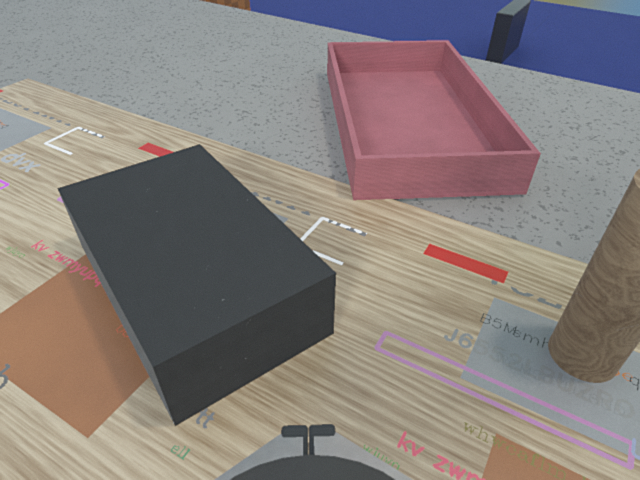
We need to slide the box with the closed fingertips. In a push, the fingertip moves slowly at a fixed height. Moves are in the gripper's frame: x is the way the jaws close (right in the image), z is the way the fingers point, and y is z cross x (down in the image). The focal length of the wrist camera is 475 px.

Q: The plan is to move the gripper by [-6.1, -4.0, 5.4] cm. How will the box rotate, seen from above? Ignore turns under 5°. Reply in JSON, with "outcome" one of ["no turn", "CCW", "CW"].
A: {"outcome": "CW"}
